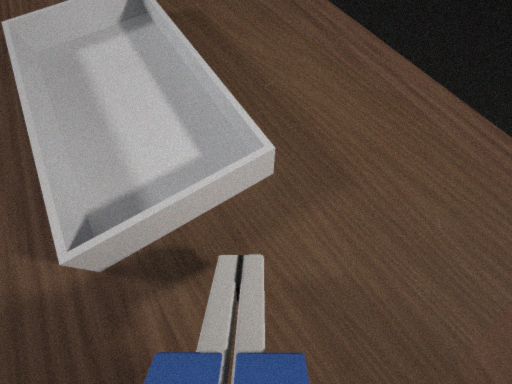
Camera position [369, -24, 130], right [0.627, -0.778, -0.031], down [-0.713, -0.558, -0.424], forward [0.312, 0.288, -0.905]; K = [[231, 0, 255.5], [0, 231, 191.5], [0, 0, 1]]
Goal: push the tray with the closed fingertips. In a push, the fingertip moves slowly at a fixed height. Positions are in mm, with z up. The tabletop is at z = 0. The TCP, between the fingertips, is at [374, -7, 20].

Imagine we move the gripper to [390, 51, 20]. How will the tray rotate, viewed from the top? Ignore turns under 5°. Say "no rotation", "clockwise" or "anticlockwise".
no rotation

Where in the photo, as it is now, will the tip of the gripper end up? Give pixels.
[181, 173]

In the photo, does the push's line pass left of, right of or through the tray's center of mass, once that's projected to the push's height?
Through it
